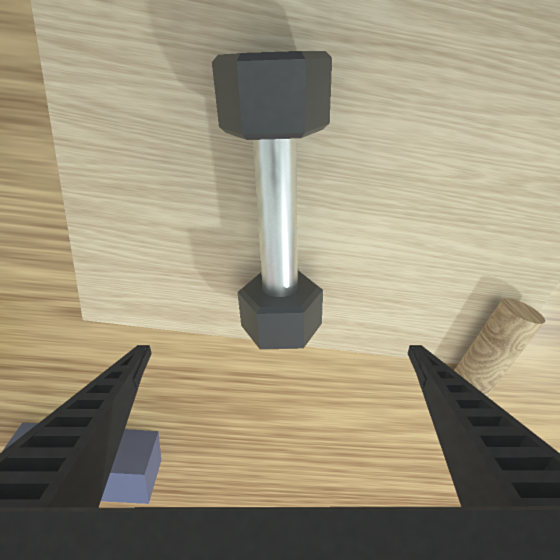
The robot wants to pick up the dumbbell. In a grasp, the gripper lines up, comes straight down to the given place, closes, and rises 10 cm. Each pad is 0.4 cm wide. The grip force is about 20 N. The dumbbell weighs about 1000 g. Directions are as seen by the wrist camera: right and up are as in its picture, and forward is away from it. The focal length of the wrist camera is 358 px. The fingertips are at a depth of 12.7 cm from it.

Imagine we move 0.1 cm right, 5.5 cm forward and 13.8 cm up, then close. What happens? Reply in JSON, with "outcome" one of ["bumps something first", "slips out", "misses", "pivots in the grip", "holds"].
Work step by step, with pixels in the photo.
Open fingertips: (191, 54) and (371, 55)
Their height above the table: 1.8 cm
Way in: clear.
The fingers overlap it by 3.3 cm from their tips.
They meet a corner or a slope.
That's too steep for friction to hold.
Answer: {"outcome": "slips out"}

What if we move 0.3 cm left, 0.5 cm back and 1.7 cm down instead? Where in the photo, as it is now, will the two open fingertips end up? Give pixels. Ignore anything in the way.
(137, 403) and (405, 403)

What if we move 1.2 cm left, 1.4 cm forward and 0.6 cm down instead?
(132, 357) and (365, 357)

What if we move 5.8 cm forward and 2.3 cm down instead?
(191, 372) and (368, 372)

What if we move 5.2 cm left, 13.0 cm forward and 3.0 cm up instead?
(144, 272) and (271, 272)

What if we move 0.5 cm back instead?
(146, 351) and (413, 351)

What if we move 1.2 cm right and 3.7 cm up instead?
(185, 244) and (442, 244)

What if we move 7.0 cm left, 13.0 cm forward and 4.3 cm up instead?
(119, 253) and (246, 253)
